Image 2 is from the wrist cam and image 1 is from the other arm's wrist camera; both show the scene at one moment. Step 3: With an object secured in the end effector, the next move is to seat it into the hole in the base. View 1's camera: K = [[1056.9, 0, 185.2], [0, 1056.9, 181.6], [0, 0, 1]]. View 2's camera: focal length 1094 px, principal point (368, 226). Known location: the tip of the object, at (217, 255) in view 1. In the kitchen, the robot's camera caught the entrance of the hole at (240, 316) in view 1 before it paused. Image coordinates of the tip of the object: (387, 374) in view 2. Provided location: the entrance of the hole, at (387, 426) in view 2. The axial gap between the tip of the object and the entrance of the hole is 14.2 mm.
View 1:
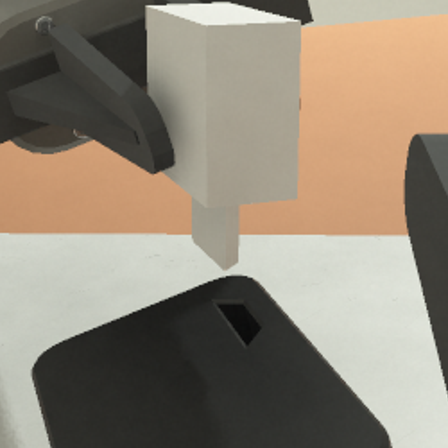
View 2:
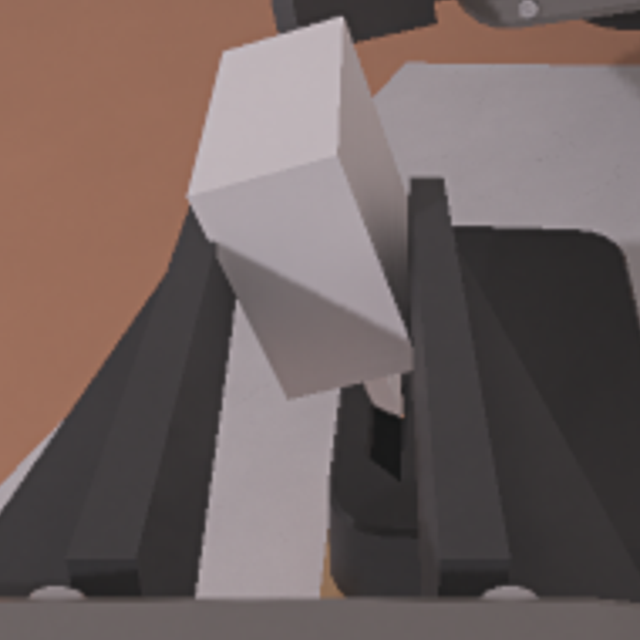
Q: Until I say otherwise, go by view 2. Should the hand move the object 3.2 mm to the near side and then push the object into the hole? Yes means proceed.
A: No. That move goes the wrong way. Tilt the object's rear end 18° right, pivoting on its tip. Turn it 4° clockwise, as seen from its rear end. Shift the object 3.2 mm to the far side. Then guide it straight in.
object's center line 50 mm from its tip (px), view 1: (218, 20)
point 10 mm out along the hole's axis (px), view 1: (227, 277)
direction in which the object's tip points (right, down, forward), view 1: [0.01, 0.97, 0.26]
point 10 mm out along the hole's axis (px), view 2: (388, 380)
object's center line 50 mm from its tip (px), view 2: (276, 106)
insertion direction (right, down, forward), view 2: [0.00, 0.83, 0.55]
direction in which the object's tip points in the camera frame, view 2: [0.30, 0.78, 0.54]
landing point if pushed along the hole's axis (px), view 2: (386, 439)
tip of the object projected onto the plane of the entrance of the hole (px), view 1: (236, 311)
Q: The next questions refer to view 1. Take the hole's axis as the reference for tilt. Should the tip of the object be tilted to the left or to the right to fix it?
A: The tip should be tilted to the right.
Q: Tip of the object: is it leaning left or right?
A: Left.
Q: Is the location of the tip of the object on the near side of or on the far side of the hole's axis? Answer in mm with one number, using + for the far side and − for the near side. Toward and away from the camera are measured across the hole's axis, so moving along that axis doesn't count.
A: 3.1
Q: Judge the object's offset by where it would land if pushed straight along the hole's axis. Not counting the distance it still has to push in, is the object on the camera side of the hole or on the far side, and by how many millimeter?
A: On the far side, 3.1 mm.
